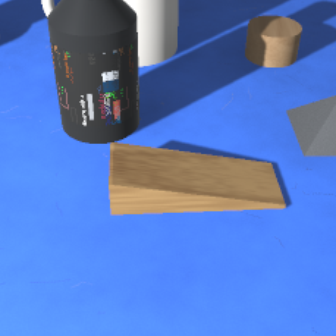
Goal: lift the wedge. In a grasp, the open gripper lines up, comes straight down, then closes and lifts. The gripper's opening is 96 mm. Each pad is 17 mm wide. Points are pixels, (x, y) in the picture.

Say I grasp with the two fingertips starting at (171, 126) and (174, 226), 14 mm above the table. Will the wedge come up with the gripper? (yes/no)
yes
